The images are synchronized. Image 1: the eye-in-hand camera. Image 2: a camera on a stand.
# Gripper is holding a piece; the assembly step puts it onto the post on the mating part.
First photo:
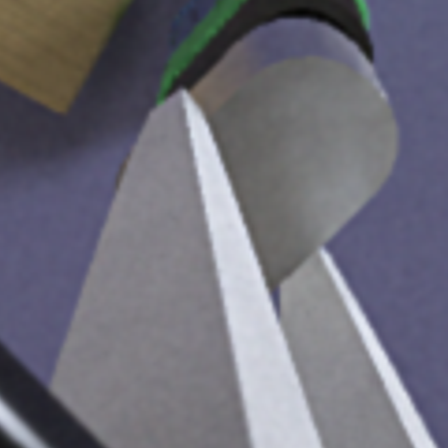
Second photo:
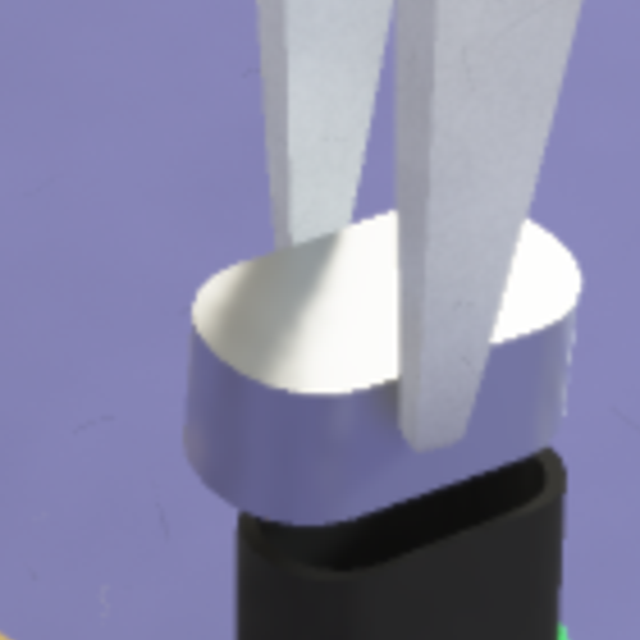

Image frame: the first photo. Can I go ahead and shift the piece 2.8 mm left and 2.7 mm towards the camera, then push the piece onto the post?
No. That move goes the wrong way. Tilt the piece's tail end 3 degrees left and 3 degrees towards the camera, pivoting on its leading end. Turn it 3 degrees counterclockwise, as seen from its tail end. Shift the piece 2.8 mm right and 2.7 mm towards the camera. Then push it straight on.
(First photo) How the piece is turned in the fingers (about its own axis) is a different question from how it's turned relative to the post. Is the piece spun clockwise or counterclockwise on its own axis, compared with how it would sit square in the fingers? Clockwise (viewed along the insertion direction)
counterclockwise
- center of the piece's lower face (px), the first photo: (245, 147)
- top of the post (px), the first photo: (263, 106)
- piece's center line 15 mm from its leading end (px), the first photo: (252, 189)
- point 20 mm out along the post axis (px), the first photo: (265, 150)
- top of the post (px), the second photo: (402, 497)
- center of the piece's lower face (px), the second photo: (373, 427)
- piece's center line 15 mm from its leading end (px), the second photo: (384, 313)
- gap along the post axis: 10.3 mm
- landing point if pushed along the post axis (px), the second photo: (371, 508)
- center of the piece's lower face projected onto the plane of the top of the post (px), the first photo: (245, 125)
